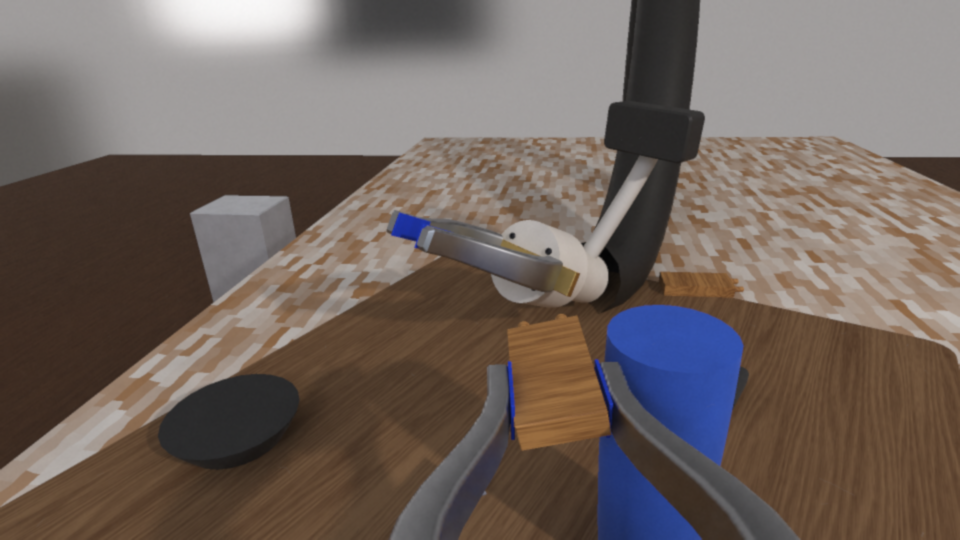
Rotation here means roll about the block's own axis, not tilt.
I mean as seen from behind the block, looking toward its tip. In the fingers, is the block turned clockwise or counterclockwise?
Counterclockwise
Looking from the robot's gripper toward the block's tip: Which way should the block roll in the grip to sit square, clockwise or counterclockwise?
Clockwise
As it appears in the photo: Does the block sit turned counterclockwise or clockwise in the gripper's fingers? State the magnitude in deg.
11° counterclockwise
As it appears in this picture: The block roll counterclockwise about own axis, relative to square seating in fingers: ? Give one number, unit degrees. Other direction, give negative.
11
